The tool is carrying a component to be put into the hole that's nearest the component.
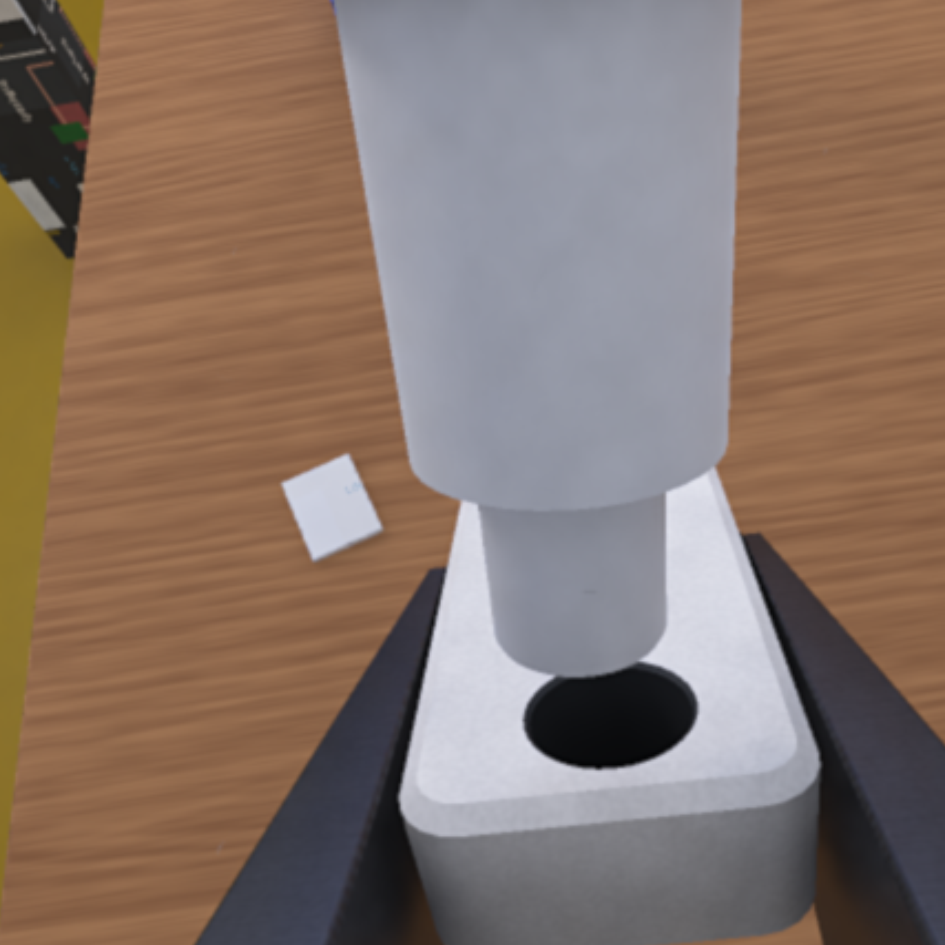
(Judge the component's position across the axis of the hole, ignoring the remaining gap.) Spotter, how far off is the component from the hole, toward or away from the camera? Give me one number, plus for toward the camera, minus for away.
+8 mm
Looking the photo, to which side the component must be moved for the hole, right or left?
Right
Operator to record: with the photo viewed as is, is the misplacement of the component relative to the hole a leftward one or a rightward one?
Leftward
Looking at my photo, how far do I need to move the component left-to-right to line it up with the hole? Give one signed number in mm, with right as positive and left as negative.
+2 mm
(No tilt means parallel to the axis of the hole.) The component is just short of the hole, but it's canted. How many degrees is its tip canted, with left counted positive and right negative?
+3°
